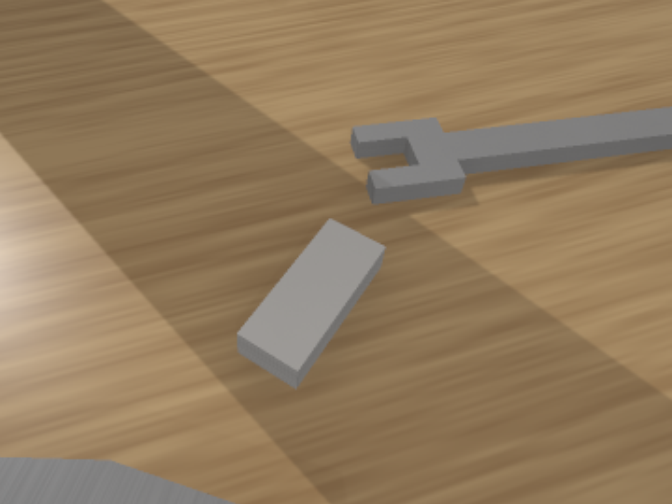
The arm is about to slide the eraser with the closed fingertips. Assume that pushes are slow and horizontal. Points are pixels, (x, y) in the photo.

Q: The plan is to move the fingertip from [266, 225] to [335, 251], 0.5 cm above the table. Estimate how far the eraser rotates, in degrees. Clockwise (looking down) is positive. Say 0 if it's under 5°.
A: 22

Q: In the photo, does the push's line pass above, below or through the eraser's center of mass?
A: Above it

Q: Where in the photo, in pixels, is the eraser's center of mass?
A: [314, 297]

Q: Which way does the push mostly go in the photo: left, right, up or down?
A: right
